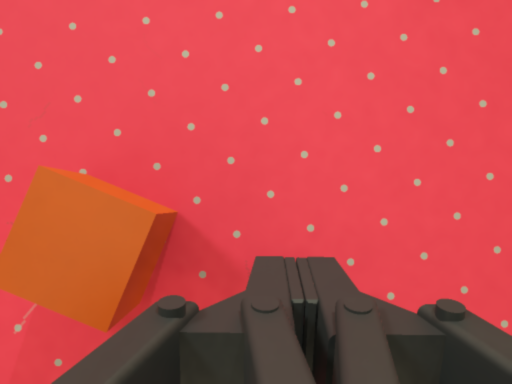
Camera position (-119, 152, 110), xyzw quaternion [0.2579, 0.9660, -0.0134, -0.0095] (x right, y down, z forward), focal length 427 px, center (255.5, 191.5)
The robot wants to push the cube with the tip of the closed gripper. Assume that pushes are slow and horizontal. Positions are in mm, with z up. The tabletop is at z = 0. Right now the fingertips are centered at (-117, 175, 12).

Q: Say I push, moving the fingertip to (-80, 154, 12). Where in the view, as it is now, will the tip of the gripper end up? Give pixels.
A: (106, 299)

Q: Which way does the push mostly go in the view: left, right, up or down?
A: left

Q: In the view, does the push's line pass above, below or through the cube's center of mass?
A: Below it

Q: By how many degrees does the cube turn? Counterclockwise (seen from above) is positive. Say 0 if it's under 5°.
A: -45

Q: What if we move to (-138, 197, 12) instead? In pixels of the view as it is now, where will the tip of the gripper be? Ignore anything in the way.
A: (423, 335)
